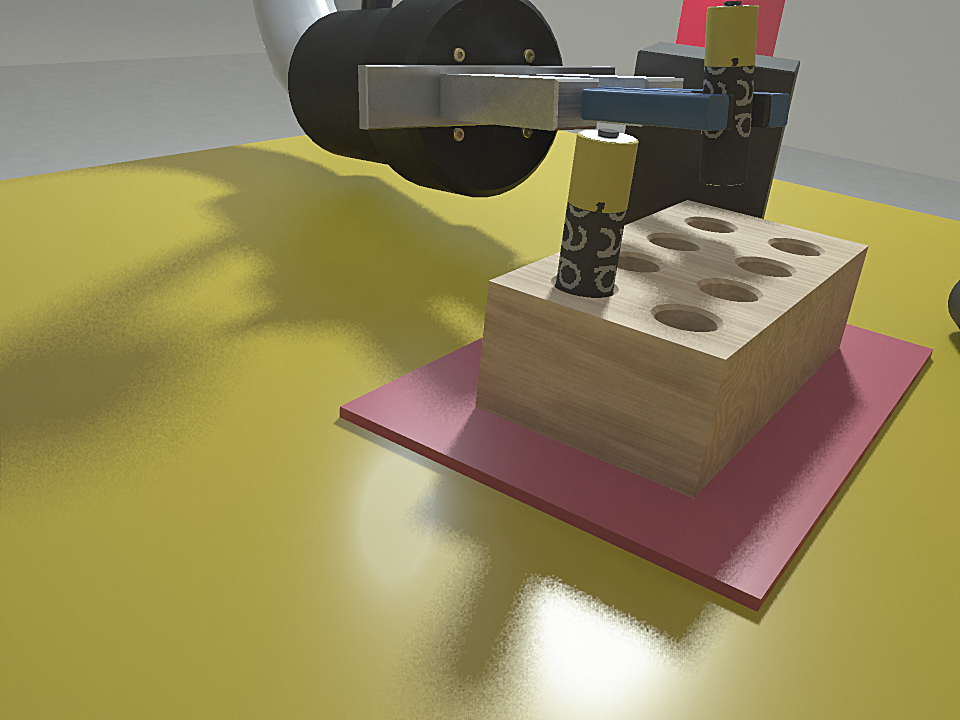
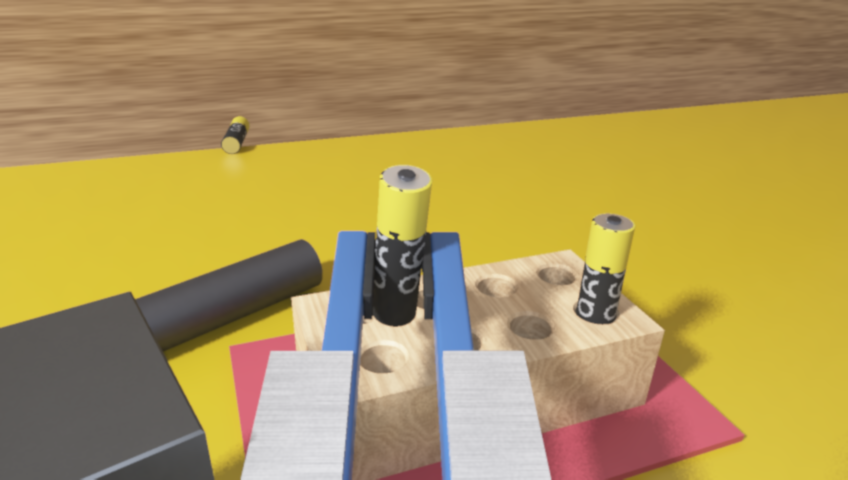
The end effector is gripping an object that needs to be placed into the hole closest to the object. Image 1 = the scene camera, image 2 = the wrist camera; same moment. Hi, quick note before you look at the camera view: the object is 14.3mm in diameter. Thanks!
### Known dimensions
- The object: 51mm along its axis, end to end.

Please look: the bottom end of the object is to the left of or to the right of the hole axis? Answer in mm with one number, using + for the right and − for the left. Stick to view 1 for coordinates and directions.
0.9

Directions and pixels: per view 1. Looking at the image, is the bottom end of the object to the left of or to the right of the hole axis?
right

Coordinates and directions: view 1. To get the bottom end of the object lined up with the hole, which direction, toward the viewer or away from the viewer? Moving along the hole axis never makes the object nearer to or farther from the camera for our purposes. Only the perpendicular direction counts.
away

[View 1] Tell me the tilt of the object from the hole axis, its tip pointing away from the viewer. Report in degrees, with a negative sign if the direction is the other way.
-2.0

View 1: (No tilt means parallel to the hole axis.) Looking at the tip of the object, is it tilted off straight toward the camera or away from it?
Toward
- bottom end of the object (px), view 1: [723, 181]
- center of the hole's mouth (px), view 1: [711, 224]
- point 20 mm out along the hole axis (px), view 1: [724, 161]
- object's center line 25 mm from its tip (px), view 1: [727, 96]
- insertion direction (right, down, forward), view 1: [-0.10, 0.90, 0.42]
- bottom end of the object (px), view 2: [394, 311]
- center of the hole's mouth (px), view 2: [383, 356]
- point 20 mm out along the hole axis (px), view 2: [382, 305]
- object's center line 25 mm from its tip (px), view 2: [399, 250]
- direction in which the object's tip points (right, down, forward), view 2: [-0.10, 0.80, 0.59]
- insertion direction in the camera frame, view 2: [-0.03, 0.88, 0.47]
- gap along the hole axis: 15.0 mm
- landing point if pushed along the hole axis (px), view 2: [393, 349]
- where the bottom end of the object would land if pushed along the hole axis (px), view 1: [713, 229]
